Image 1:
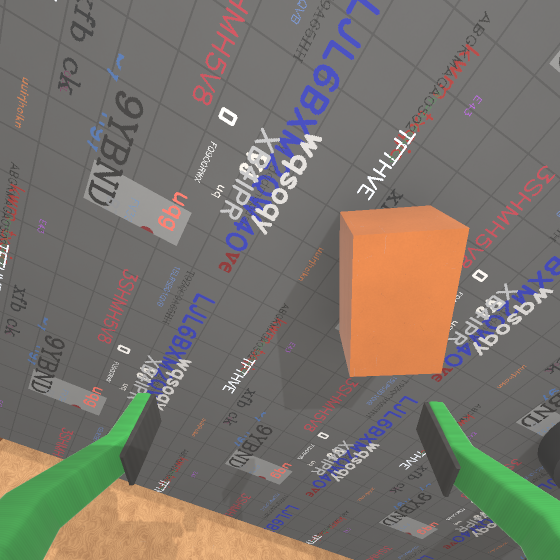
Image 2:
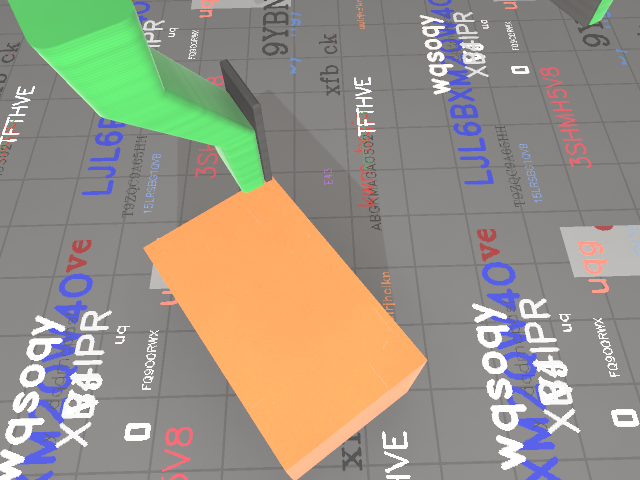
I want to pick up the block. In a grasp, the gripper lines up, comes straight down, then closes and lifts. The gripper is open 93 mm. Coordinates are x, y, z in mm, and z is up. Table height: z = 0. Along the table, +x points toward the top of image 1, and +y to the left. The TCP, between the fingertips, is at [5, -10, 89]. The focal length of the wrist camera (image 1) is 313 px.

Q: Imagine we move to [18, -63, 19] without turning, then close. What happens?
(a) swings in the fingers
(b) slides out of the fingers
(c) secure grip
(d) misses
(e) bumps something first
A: c

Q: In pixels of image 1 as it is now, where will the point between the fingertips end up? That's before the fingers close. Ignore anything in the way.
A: [388, 289]

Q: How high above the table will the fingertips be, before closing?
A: 19 mm
